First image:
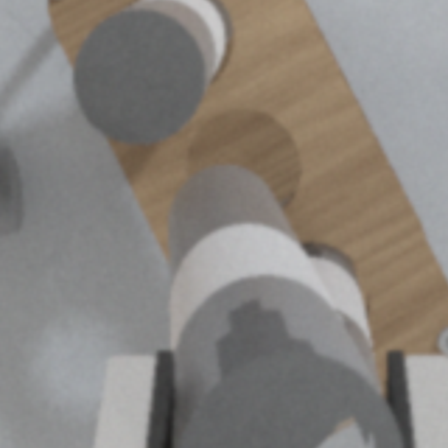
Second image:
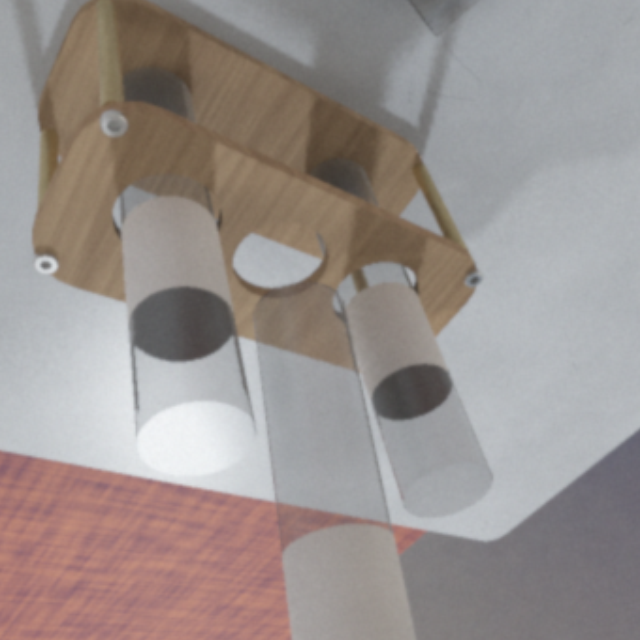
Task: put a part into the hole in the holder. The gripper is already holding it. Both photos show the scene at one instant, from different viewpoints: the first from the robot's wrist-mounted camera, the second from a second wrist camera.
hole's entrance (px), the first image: (242, 168)
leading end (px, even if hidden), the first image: (223, 221)
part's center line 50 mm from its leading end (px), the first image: (240, 284)
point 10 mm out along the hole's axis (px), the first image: (241, 178)
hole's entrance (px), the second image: (281, 261)
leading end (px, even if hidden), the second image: (299, 310)
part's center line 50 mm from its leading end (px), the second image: (330, 497)
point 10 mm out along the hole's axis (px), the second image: (288, 287)
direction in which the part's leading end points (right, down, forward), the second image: [-0.18, -0.81, 0.56]
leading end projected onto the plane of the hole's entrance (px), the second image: (280, 244)
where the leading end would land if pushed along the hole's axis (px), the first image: (229, 192)

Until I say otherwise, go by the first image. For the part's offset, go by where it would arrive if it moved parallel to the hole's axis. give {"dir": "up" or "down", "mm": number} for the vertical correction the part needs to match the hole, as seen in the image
{"dir": "up", "mm": 5}

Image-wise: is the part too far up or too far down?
Too far down

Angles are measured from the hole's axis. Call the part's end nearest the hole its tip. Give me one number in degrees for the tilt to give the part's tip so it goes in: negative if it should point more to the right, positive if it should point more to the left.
-6°

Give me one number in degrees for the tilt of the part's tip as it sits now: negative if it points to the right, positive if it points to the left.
+6°

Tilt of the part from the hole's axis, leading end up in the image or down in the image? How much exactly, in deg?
down, 3°
